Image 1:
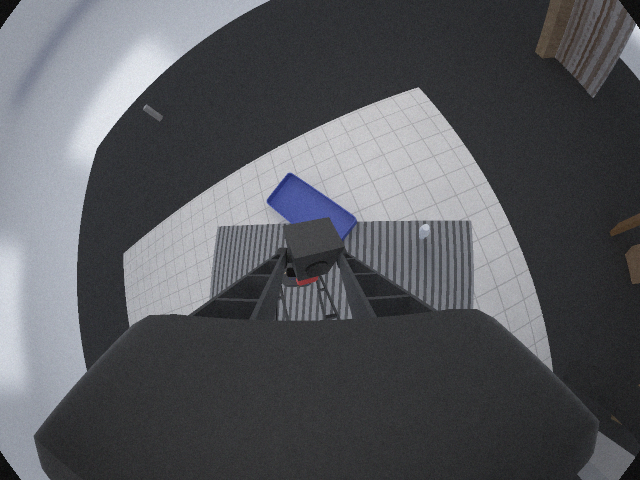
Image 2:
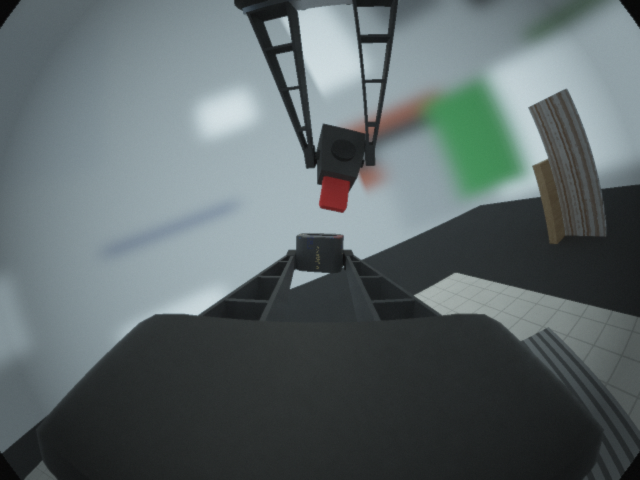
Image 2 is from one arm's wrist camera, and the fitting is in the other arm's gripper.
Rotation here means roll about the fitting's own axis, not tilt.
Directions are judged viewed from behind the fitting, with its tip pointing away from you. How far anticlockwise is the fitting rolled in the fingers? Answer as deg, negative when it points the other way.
19
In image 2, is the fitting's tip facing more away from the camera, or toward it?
toward
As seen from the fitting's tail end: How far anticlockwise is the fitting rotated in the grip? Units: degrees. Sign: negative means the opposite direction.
19
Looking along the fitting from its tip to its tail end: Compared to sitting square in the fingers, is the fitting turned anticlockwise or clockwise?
clockwise
